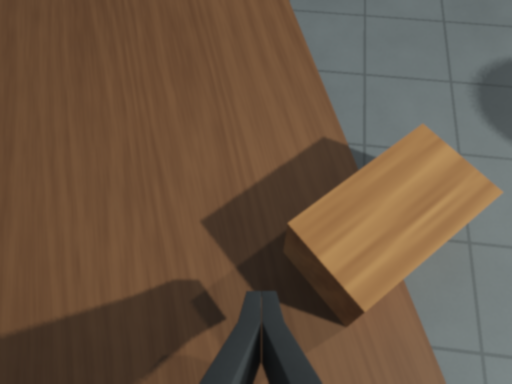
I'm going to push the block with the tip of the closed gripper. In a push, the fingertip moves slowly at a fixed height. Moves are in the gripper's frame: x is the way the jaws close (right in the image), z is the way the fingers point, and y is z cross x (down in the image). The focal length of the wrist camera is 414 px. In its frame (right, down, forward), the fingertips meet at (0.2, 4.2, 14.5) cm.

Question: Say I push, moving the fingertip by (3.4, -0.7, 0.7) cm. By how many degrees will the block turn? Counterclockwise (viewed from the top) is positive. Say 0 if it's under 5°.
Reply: 10
